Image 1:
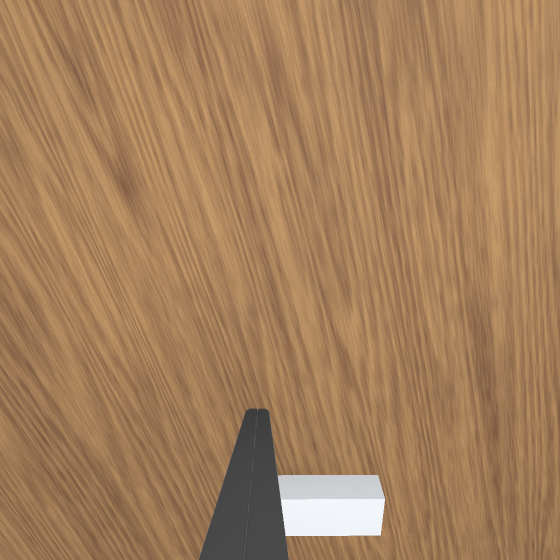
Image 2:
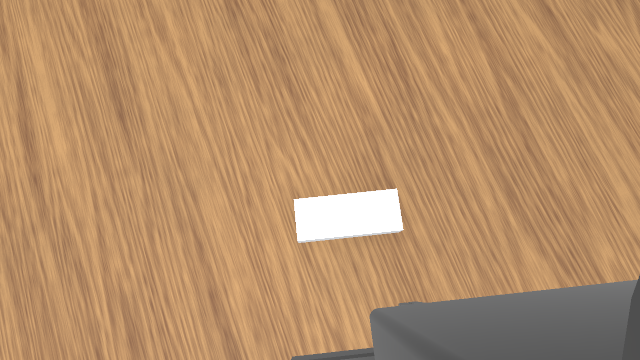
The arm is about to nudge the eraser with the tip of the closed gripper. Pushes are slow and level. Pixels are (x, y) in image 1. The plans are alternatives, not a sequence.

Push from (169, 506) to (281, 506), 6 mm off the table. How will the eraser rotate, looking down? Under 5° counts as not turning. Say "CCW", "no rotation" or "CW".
no rotation

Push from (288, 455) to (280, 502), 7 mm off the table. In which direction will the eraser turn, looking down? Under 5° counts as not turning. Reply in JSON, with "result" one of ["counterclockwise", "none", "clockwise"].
{"result": "counterclockwise"}

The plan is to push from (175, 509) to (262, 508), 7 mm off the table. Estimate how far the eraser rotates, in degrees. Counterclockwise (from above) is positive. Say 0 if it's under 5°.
0
